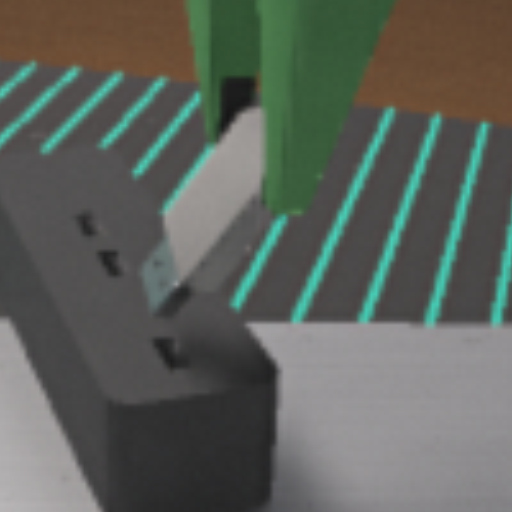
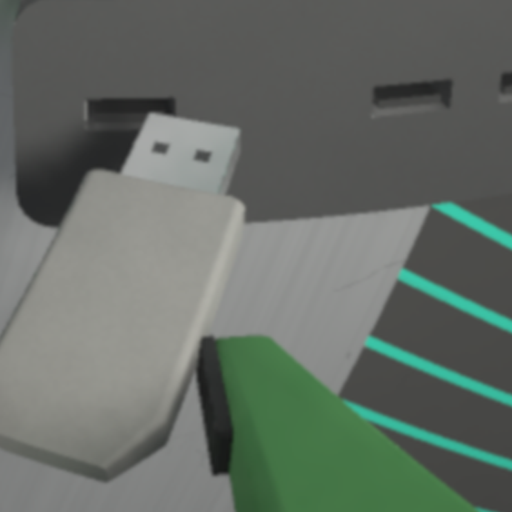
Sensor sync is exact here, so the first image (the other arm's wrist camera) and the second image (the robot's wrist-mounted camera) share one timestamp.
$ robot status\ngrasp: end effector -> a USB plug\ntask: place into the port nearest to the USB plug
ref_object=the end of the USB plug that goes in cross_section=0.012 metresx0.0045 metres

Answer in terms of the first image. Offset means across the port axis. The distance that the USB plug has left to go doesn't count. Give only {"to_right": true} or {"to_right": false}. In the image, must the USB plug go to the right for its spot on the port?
{"to_right": true}

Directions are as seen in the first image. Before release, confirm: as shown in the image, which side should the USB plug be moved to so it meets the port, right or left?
Right

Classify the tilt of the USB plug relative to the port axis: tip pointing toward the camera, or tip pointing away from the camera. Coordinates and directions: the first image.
away

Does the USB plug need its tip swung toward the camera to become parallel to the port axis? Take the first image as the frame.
yes

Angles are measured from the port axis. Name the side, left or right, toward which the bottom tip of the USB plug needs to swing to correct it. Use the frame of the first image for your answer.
right

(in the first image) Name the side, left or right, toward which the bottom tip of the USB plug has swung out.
left

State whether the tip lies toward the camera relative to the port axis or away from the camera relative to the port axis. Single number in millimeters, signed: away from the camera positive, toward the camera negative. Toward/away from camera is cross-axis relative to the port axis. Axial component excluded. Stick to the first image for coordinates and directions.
+7.0

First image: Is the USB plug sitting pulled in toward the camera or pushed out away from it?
Pushed out away from the camera, 7.0 mm.
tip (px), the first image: x=155, y=294
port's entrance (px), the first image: x=171, y=353
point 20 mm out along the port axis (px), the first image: x=174, y=260
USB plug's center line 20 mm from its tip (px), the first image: x=209, y=227
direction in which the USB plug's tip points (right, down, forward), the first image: [-0.54, 0.61, 0.58]
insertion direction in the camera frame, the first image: [-0.05, 0.86, 0.50]
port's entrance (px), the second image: x=130, y=114
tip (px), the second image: x=194, y=131
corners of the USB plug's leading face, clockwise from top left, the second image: x=148, y=111, x=241, y=127, x=240, y=151, x=150, y=134
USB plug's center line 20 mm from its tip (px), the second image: x=144, y=254
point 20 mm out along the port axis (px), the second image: x=137, y=178
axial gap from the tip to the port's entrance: 8.9 mm
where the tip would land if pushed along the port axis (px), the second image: x=187, y=106
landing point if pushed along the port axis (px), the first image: x=154, y=334

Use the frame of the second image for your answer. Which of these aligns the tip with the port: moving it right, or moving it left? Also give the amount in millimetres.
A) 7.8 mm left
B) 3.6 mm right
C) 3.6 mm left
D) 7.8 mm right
A

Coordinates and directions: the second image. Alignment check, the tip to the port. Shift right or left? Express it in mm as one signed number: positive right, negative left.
-7.8
